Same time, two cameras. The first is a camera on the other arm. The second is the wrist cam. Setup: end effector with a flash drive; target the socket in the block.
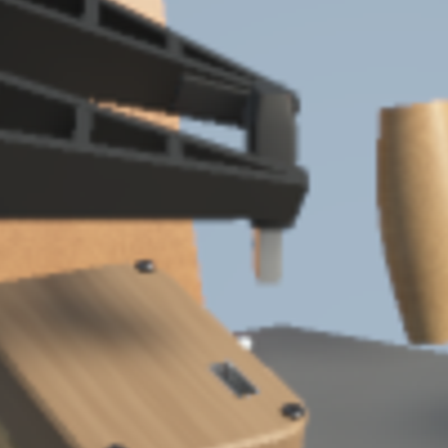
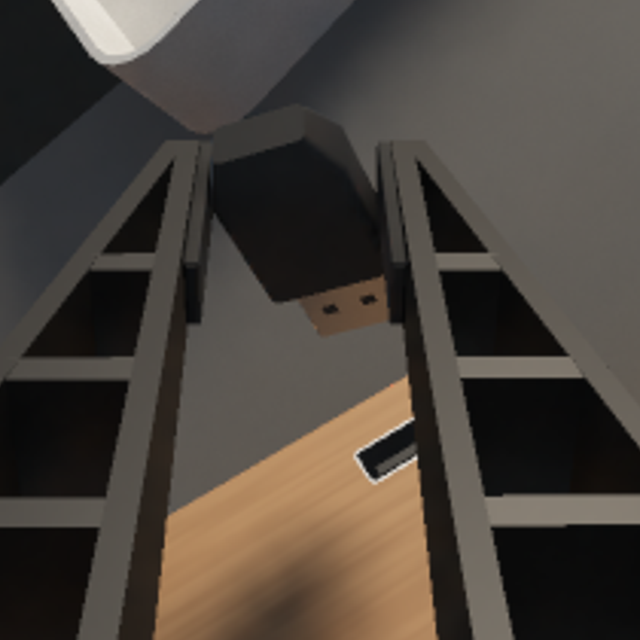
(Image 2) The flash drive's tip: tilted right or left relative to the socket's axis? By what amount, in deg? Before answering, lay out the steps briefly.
Tip at [361, 313]
30 mm back along its center line: [282, 175]
If it were straight, that would be at [323, 151]
The difference has a component of 45.4 px left
At about 8.32 px/mm, that's 45.4 / 8.32 = 5.5 mm
Its rear end leans asin(5.5 / 30) = 11° that way, so its tip points right
Final answer: 11° right
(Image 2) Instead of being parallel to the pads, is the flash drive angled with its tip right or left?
Right
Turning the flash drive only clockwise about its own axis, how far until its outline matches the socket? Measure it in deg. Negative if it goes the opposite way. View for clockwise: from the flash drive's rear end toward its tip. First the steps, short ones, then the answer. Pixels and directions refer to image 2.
Across its tip, its midline runs from [320, 324] to [404, 302]
Matched to the socket, that would run from [325, 340] to [397, 287]
So it's rolled about 26° clockwise
Final answer: -26
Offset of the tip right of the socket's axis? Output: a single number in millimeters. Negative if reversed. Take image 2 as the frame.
-1.3
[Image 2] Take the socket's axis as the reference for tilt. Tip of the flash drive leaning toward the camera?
No
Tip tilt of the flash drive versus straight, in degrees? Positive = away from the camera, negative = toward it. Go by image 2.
+4°
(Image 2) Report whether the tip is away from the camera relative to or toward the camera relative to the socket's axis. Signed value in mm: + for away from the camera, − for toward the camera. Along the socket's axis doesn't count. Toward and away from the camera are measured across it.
4.3
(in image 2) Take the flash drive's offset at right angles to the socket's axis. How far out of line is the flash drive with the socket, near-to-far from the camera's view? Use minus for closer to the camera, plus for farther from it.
+4.3 mm
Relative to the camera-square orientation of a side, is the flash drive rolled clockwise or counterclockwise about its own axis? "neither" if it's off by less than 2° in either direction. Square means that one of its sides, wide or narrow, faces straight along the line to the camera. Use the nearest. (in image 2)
Clockwise
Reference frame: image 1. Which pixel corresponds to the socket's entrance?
[233, 379]
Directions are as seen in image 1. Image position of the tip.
[266, 275]
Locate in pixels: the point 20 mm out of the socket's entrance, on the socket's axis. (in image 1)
[244, 296]
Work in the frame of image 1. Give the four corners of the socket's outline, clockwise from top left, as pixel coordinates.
[207, 366], [228, 361], [259, 392], [238, 397]
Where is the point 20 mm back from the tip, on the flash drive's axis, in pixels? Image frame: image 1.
[268, 178]
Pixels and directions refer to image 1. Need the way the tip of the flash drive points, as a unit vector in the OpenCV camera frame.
[-0.06, 0.92, 0.40]
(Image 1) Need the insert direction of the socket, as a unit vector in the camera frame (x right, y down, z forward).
[-0.17, 0.83, 0.53]
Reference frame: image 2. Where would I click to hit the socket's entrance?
[402, 445]
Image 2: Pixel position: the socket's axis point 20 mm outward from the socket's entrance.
[382, 357]
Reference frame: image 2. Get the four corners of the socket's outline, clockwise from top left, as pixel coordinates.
[355, 454], [429, 410], [449, 436], [373, 482]
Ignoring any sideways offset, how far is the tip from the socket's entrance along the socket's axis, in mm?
24.2 mm
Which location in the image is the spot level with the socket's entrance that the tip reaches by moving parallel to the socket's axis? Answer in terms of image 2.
[387, 421]
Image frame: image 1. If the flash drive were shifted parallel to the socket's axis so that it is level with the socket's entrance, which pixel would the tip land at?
[252, 375]
